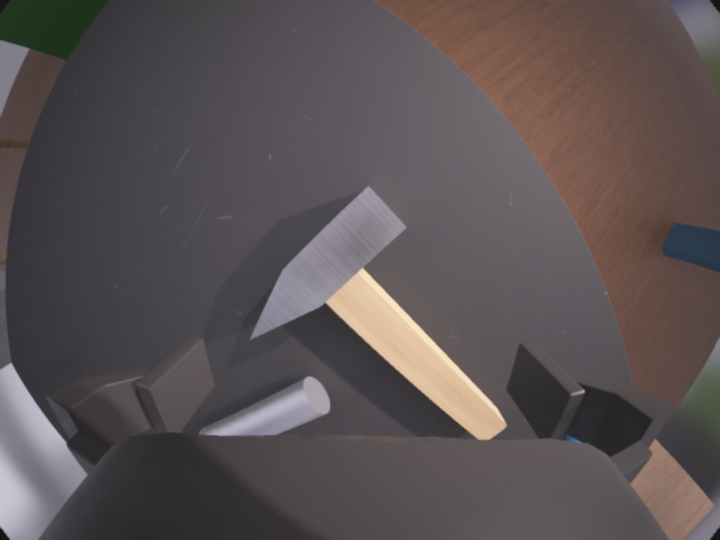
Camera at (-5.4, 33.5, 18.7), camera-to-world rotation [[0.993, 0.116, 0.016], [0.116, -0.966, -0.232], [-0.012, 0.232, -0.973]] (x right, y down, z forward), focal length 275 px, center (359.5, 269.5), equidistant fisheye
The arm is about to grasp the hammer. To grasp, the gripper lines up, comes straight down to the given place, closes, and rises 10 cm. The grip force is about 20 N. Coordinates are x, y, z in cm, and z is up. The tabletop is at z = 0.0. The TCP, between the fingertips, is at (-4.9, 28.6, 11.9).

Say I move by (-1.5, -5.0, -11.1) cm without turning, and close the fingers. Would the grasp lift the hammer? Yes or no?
No

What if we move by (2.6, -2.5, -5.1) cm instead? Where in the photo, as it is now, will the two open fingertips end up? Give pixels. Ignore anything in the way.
(308, 359) and (494, 356)

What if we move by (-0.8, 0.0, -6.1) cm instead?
(253, 299) and (444, 303)

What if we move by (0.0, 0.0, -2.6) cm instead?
(240, 330) and (483, 333)

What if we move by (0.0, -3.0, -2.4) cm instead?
(242, 390) and (465, 395)
